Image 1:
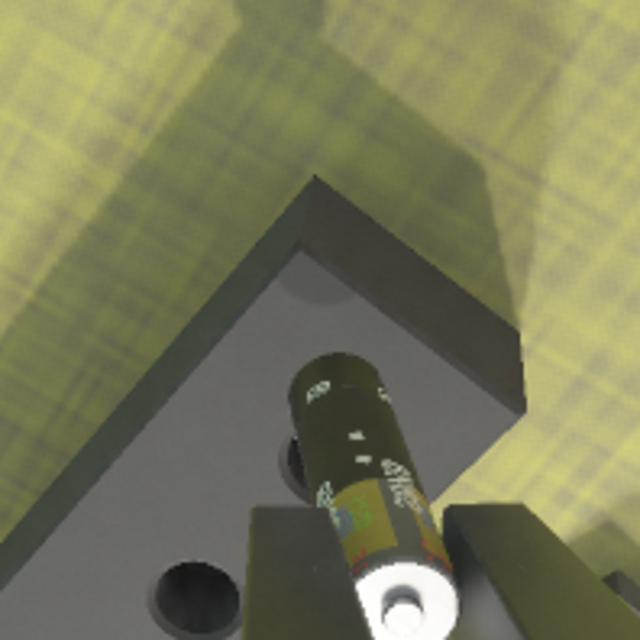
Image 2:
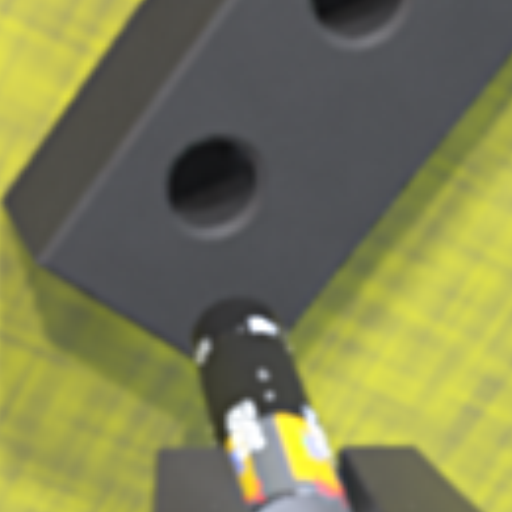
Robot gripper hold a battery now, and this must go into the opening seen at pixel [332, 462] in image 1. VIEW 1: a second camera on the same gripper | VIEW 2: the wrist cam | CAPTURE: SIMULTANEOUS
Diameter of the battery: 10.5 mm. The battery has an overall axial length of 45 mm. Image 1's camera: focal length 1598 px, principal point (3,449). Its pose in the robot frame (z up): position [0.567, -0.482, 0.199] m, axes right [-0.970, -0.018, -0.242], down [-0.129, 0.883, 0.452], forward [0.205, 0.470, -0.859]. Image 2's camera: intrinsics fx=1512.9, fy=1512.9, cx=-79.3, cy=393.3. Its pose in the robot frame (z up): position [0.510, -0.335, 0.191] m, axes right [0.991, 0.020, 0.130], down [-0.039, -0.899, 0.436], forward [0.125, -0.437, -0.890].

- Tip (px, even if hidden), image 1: (335,394)
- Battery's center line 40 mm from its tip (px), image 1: (393,586)
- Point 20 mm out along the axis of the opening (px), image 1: (321,545)
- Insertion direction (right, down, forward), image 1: [0.24, -0.45, 0.86]
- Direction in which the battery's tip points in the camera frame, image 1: [0.06, -0.45, 0.89]
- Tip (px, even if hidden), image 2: (236,337)
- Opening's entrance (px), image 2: (214,187)
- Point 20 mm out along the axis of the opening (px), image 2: (270,246)
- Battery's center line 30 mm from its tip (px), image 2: (275,464)
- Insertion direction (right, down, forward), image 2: [-0.13, -0.44, 0.89]
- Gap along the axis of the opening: 11.5 mm
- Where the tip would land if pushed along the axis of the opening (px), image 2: (206,299)
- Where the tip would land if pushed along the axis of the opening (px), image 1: (341,353)

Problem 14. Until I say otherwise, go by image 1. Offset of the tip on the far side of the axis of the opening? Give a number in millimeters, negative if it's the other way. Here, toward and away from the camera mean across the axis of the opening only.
-14.4

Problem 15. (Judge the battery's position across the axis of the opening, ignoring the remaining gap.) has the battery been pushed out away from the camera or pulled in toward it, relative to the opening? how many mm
pulled in toward the camera, 14.4 mm

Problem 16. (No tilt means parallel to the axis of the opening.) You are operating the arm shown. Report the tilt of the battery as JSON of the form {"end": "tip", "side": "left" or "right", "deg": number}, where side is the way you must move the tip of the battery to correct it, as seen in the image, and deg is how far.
{"end": "tip", "side": "right", "deg": 11}

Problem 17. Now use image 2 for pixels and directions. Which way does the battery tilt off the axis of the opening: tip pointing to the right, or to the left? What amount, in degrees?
Right, 11°

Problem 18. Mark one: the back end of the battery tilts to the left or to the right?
left

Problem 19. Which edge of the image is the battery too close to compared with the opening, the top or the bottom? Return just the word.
bottom

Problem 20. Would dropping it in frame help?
No
